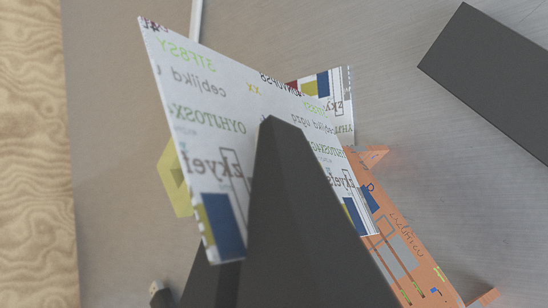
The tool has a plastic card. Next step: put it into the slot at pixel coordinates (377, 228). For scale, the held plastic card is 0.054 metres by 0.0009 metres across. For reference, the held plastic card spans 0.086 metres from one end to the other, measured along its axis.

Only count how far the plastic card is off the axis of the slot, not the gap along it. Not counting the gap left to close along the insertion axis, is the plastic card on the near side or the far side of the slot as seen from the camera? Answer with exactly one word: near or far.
far

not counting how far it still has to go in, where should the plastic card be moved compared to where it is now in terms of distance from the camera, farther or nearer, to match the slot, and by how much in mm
nearer, 3.1 mm

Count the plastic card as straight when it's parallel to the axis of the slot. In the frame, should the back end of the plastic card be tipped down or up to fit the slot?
down

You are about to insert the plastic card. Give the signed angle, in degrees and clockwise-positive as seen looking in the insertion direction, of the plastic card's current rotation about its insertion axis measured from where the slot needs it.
+12°

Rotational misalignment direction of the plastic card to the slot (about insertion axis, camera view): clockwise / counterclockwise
clockwise

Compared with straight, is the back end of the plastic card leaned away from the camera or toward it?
Toward the camera

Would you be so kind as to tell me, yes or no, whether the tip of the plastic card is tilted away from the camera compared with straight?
Yes

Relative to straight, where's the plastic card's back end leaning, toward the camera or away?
It's leaning toward the camera.

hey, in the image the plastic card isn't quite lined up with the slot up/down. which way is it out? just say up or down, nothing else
up

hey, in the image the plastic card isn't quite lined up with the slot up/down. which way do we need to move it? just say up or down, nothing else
down

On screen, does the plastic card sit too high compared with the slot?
Yes
